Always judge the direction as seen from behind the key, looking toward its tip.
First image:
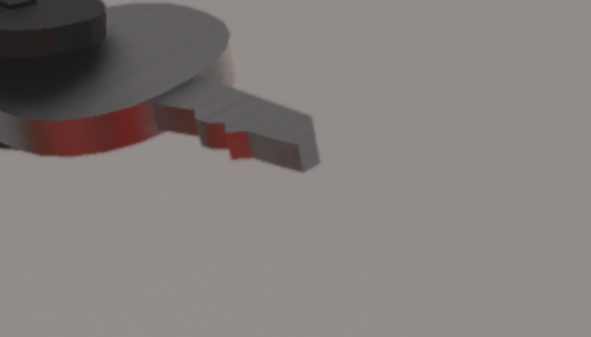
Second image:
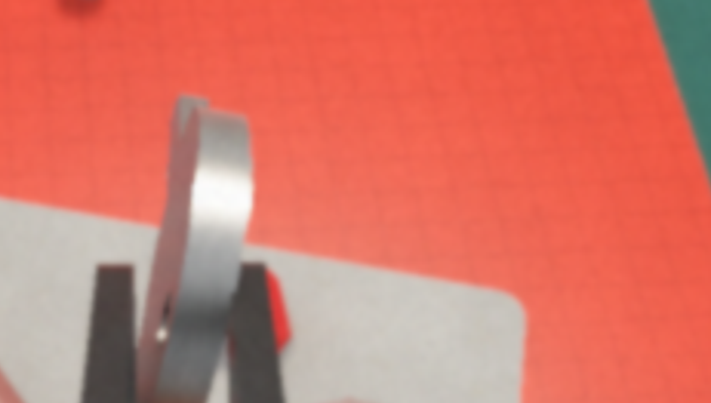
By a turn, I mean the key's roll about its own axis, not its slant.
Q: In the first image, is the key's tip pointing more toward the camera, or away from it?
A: Toward
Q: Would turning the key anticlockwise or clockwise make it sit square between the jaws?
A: Anticlockwise
